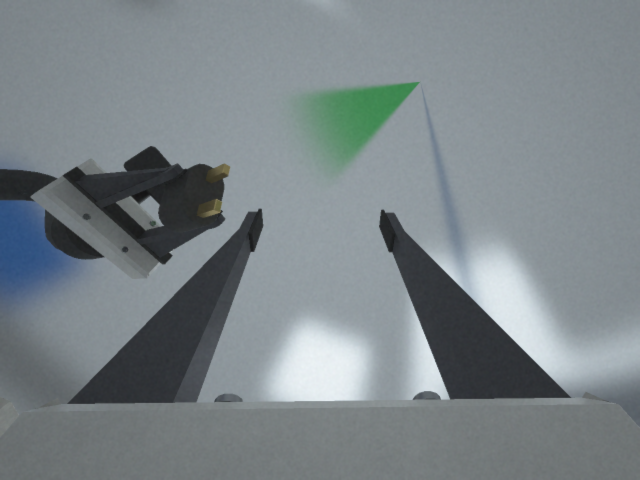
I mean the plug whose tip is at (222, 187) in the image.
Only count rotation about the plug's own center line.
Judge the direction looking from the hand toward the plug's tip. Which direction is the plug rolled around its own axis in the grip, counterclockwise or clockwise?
clockwise
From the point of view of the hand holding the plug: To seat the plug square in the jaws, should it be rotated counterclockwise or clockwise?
counterclockwise
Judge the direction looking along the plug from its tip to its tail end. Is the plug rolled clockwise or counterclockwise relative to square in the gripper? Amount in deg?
27° counterclockwise
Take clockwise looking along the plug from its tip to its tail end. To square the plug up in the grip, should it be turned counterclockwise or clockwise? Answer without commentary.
clockwise
